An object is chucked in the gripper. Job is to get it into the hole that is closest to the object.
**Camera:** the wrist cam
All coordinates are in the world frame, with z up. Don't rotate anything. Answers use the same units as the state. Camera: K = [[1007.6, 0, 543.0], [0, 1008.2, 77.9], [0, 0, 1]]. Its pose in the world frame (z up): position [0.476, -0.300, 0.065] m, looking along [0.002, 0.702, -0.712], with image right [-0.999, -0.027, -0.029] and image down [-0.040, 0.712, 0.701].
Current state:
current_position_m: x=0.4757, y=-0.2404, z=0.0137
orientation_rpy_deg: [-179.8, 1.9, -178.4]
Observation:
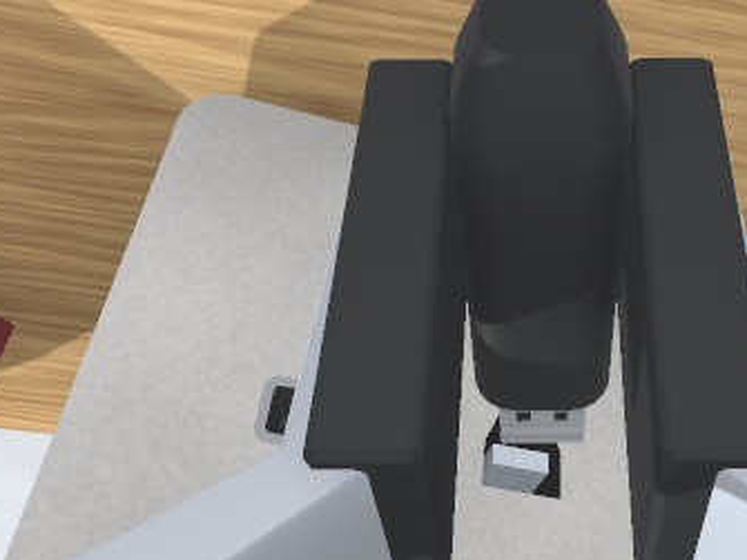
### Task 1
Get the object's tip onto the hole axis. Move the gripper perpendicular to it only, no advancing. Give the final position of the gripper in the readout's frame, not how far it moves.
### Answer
x=0.4740, y=-0.2399, z=0.0134

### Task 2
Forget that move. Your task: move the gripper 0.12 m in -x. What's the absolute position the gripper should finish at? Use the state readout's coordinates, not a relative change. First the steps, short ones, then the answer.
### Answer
Now at x=0.4757, y=-0.2404, z=0.0137
Move by x=-0.1200, y=0.0000, z=0.0000
x: 0.4757 - 0.1200 = 0.3557
y: -0.2404 + 0.0000 = -0.2404
z: 0.0137 + 0.0000 = 0.0137
=> x=0.3557, y=-0.2404, z=0.0137
